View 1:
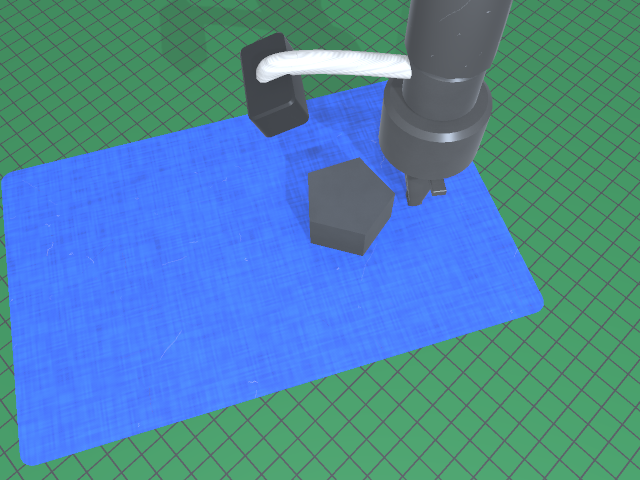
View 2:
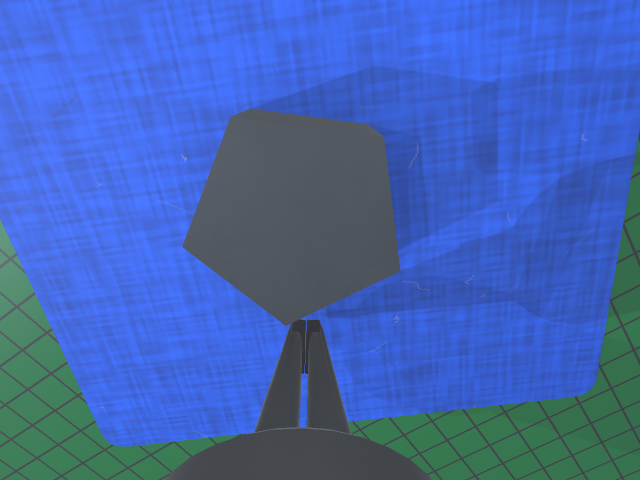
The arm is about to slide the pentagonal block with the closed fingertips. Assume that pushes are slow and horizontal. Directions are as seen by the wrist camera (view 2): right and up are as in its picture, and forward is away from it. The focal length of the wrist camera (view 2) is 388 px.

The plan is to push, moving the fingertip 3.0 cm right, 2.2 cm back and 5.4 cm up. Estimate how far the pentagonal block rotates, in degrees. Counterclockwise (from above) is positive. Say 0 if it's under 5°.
27

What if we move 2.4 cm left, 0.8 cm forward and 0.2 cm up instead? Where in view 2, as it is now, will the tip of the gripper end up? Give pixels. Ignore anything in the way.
(254, 321)

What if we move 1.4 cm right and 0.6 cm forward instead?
(336, 327)
